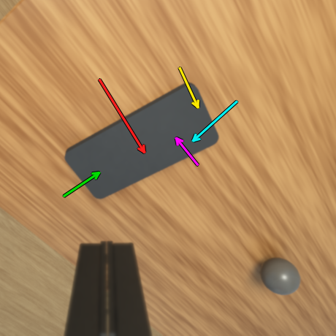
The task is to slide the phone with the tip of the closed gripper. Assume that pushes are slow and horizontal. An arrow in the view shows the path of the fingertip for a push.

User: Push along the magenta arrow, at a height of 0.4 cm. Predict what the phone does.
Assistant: It slides, and turns counterclockwise by about 20° (seen from above).
